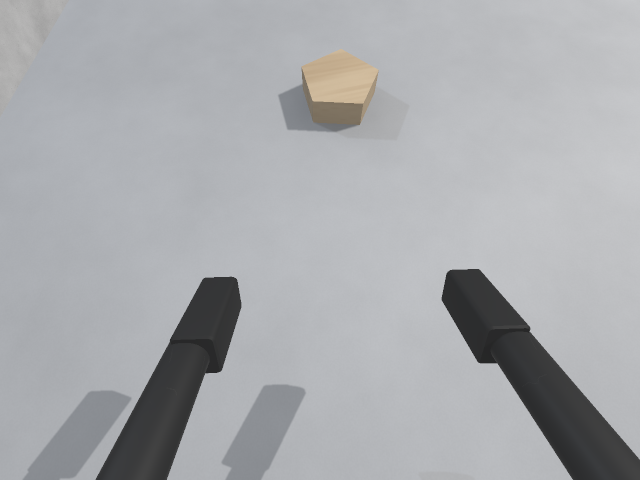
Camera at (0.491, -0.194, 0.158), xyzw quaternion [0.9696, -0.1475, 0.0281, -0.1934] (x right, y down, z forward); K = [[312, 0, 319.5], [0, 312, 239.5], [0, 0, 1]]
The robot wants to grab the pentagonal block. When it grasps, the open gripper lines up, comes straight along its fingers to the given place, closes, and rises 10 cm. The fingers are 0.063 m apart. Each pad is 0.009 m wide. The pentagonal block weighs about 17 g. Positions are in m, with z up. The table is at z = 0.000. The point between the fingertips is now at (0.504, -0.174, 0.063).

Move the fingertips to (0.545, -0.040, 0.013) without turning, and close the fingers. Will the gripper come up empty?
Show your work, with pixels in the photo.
Open fingertips: (281, 90) and (381, 88)
Their height above the table: 0.013 m
Way in: clear.
The fingers overlap it by 0.013 m from their tips.
Width at the pads: 0.041 m
Once gripped, the pads press on it about 20° from head-on.
Weight: about 17 g
Center of mass: (338, 88)
The pads can hold that.
Answer: No
